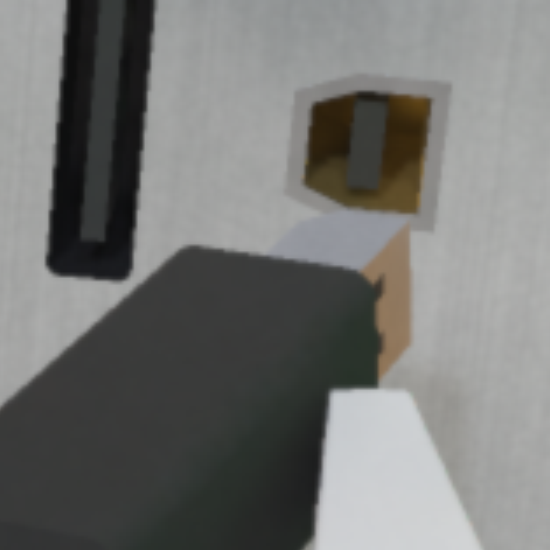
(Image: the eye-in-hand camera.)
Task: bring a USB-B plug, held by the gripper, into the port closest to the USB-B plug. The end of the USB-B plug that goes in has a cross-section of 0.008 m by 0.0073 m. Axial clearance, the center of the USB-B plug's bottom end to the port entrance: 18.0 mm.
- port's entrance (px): (366, 150)
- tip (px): (356, 271)
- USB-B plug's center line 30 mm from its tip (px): (133, 503)
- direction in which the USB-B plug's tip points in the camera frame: [0.33, -0.17, 0.93]
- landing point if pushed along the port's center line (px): (367, 139)
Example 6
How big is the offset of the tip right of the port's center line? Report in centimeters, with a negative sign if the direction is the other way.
0.0
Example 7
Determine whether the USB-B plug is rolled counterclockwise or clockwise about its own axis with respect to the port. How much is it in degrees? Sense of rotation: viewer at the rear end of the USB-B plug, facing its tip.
counterclockwise, 7°
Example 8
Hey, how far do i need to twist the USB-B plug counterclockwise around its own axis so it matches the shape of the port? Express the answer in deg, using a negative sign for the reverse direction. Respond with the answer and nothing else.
-7
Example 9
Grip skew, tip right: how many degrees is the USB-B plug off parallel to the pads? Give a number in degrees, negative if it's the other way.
19
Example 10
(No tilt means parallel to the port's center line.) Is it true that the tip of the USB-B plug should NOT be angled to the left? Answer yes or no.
no
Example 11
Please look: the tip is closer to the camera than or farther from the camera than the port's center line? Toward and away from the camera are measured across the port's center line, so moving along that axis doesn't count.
closer
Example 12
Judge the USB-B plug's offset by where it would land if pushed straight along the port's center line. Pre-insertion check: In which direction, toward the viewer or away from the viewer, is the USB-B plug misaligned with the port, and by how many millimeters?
Toward the viewer, 1 mm
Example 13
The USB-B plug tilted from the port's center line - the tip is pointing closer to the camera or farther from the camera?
farther
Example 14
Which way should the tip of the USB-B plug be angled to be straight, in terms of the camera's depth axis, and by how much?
Toward the camera, 3°
